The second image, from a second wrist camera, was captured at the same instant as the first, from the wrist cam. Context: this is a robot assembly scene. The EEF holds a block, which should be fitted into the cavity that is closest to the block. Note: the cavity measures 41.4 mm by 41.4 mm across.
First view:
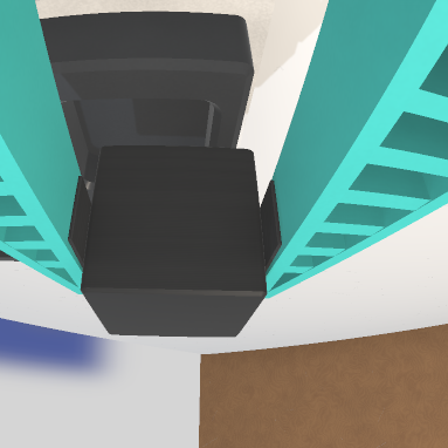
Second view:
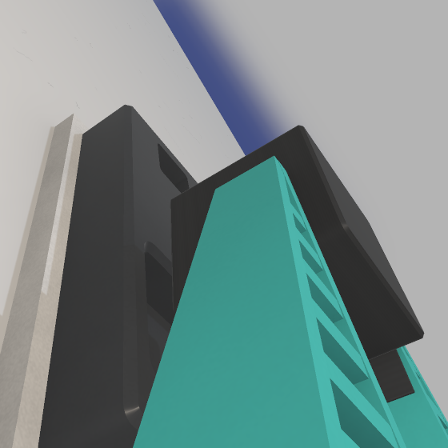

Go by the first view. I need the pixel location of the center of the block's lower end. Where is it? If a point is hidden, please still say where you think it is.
(176, 188)
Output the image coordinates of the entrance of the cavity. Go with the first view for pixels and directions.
(138, 151)
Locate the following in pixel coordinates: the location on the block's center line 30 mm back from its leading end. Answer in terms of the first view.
(173, 288)
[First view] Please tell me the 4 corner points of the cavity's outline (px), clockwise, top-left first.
(54, 106), (215, 106), (203, 189), (84, 187)
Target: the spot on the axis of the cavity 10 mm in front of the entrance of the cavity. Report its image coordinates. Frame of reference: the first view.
(136, 179)
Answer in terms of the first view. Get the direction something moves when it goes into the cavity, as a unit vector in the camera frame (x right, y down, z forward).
[0.02, -0.95, 0.30]
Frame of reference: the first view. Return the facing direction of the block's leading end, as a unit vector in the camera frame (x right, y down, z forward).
[0.02, -0.93, 0.36]
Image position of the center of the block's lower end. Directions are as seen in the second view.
(215, 295)
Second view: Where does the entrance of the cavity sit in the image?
(199, 344)
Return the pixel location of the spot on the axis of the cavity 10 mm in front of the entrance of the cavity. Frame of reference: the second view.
(232, 326)
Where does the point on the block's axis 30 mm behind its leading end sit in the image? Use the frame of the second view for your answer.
(327, 239)
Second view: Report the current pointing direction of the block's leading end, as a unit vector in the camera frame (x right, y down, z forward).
[-0.80, 0.50, 0.33]
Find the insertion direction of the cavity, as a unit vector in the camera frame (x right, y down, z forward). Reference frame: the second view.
[-0.81, 0.53, 0.26]
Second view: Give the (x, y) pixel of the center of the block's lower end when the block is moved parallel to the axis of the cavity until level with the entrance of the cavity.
(173, 318)
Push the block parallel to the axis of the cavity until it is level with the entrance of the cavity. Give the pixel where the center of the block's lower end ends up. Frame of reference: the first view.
(177, 153)
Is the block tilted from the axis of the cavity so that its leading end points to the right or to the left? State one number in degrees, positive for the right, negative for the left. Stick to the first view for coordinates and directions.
0
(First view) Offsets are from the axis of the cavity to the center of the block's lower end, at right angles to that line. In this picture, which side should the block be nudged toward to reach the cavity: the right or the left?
It should be nudged toward the left.
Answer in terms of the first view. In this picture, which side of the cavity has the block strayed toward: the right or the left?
It has strayed toward the right.
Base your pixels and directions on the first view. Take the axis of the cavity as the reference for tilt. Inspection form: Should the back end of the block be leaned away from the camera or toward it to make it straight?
The back end should be leaned 4° away from the camera.
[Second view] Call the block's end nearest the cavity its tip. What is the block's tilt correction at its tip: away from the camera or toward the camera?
The tip needs 3° toward the camera.
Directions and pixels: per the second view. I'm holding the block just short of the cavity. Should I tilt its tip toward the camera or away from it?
Toward the camera.
